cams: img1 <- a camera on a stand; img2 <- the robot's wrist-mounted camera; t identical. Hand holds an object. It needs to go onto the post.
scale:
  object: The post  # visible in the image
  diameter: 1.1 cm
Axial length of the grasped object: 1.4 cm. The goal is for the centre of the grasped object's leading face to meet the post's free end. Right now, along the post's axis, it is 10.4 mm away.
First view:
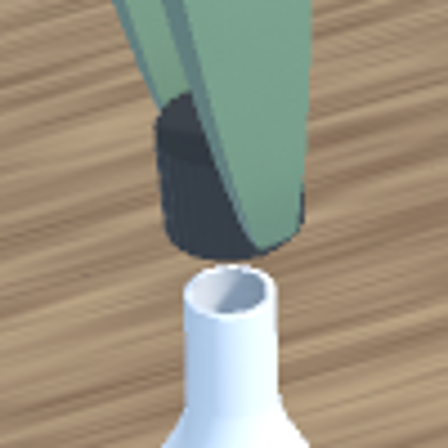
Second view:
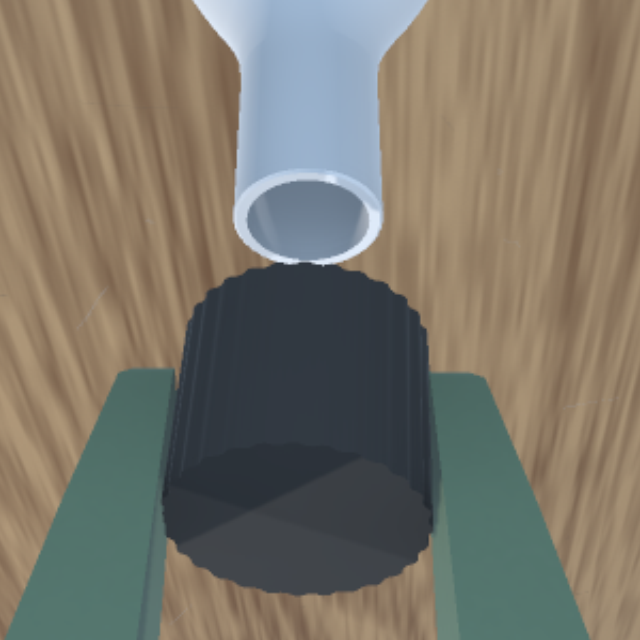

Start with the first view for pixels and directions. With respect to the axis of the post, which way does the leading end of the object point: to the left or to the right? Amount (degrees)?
right, 3.0 degrees

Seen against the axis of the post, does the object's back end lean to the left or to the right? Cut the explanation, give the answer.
left

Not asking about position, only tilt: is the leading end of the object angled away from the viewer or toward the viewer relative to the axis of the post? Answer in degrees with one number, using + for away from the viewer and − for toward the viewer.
3.9

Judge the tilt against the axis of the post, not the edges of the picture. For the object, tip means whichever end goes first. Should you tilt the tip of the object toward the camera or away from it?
toward
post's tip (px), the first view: (229, 290)
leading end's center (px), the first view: (234, 217)
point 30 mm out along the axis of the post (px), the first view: (223, 78)
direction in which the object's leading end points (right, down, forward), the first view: [0.21, 0.69, 0.70]
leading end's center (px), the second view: (306, 344)
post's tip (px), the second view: (308, 221)
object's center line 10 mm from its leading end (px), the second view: (299, 467)
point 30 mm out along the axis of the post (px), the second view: (305, 614)
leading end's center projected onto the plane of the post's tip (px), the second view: (307, 228)
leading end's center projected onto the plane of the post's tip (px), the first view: (236, 289)

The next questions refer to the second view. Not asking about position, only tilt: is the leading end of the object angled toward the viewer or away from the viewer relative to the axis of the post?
away

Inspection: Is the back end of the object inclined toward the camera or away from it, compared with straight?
The back end is inclined 4.3° toward the camera.
